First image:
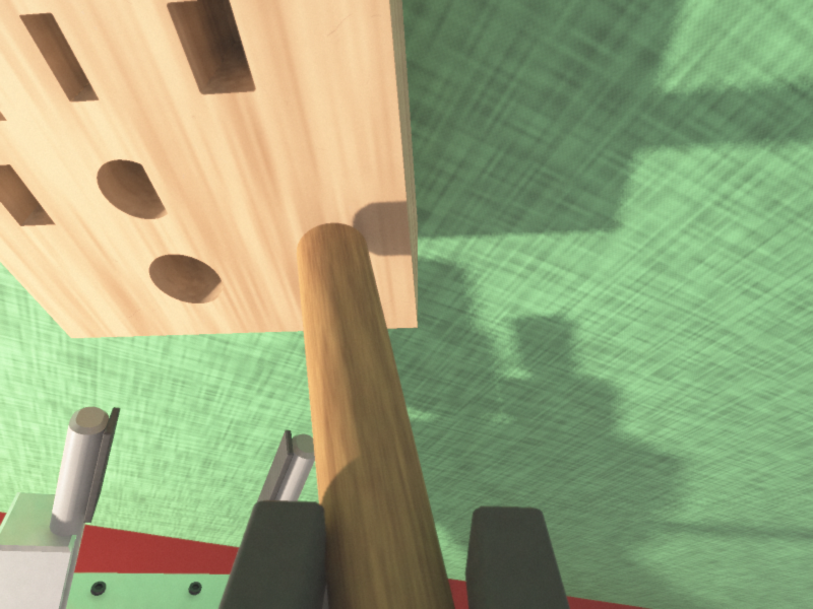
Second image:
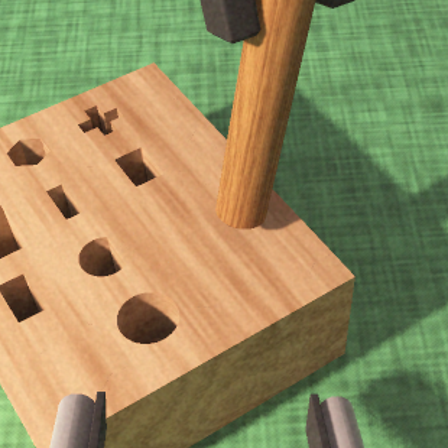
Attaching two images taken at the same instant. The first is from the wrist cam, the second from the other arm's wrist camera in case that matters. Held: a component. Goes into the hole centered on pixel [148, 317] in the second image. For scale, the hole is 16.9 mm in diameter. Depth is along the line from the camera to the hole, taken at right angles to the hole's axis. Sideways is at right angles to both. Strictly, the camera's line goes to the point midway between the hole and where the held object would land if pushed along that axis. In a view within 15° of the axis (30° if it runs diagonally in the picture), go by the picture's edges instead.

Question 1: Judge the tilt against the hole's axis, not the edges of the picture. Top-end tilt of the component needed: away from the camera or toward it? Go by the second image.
The top end needs tilting 6.2° toward the camera.
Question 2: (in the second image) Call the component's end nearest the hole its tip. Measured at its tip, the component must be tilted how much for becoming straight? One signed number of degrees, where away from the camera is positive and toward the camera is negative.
+6.2°
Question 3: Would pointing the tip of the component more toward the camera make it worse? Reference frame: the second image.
Yes
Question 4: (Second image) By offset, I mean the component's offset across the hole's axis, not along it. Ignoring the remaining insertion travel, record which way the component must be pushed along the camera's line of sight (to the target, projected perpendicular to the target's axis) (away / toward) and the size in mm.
Toward, 28 mm
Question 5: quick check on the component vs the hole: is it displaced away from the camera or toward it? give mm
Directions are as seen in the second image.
away from the camera, 28 mm
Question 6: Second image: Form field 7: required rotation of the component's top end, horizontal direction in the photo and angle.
Left, 11.5°
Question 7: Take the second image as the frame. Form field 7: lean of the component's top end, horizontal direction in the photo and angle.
Right, 11.5°
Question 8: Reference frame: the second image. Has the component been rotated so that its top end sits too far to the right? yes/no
yes
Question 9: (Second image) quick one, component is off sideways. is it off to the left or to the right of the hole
to the right
